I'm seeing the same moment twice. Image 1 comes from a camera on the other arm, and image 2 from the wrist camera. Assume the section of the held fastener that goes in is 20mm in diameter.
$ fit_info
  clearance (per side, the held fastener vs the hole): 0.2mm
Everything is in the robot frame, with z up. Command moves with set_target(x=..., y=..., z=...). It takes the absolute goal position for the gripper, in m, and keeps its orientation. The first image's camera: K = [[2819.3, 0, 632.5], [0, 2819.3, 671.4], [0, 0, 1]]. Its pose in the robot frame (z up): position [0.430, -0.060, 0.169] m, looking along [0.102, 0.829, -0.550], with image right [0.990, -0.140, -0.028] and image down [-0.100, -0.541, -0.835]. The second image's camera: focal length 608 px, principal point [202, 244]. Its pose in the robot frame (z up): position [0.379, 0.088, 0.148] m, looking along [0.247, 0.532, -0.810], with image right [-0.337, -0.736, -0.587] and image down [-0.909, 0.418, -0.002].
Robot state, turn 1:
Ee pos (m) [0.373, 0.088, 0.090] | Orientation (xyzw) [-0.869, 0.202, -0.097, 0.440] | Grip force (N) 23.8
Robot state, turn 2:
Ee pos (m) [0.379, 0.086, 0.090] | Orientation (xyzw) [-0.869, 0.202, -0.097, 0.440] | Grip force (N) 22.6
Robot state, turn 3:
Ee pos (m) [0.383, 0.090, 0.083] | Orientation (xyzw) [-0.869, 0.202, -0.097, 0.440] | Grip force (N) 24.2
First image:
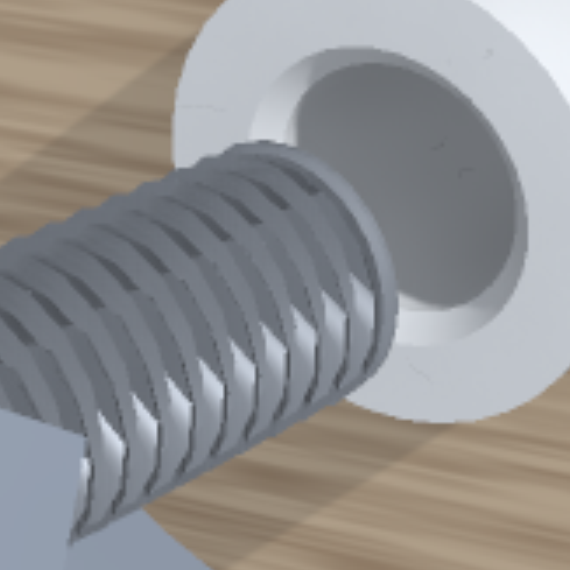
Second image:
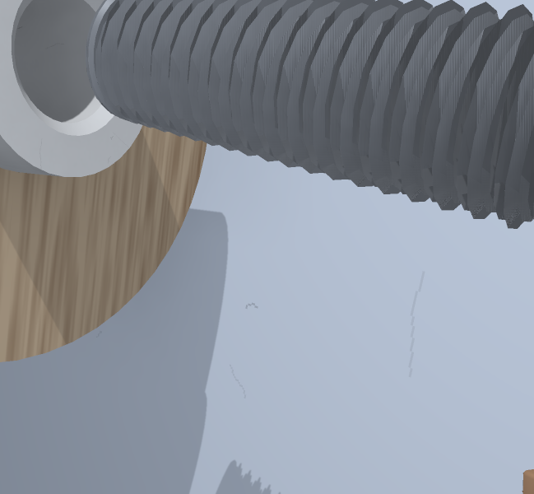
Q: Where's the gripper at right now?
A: [0.383, 0.090, 0.083]
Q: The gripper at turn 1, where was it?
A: [0.373, 0.088, 0.090]
